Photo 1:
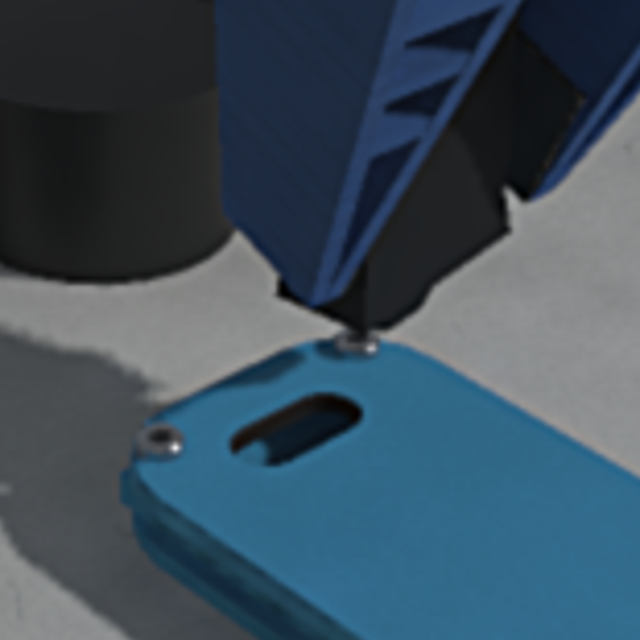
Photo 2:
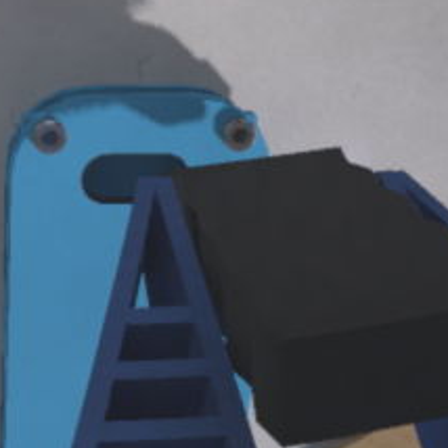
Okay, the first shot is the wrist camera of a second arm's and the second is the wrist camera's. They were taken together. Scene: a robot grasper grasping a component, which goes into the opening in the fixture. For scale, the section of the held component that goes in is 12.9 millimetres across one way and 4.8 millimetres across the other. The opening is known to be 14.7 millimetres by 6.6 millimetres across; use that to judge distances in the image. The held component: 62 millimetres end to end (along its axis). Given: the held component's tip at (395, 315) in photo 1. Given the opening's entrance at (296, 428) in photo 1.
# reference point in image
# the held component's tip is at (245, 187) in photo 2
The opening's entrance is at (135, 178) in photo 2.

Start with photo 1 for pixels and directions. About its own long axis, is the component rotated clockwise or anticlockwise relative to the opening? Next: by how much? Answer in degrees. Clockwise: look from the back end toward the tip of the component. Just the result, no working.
7° anticlockwise

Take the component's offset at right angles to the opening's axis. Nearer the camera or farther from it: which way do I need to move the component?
Nearer the camera.

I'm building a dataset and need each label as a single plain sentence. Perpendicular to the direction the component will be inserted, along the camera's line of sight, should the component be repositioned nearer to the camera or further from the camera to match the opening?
It should be repositioned nearer to the camera.

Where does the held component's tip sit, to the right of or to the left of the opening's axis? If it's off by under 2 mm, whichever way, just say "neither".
Right

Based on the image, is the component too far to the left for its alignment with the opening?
No

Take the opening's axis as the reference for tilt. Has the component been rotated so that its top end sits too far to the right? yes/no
no

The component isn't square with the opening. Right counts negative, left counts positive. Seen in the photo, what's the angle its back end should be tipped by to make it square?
-3°

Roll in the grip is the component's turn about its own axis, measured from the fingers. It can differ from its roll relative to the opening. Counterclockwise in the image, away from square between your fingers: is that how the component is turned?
Yes

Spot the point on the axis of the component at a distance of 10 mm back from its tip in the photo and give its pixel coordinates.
(396, 228)

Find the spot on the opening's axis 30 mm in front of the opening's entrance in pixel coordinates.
(304, 157)

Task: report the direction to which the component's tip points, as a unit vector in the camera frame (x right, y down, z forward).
[0.00, 0.78, 0.63]

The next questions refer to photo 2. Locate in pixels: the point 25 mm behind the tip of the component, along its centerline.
(294, 243)

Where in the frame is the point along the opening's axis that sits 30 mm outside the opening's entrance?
(180, 250)

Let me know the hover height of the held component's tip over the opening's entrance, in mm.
7.2

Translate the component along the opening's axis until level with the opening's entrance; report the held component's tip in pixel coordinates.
(232, 172)

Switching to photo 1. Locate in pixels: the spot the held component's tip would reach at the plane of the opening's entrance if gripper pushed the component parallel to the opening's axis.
(392, 374)

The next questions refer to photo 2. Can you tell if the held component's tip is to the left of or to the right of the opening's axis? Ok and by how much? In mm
14.0 mm right

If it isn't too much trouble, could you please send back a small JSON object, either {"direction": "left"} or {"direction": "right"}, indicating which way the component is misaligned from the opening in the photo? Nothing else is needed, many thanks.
{"direction": "right"}
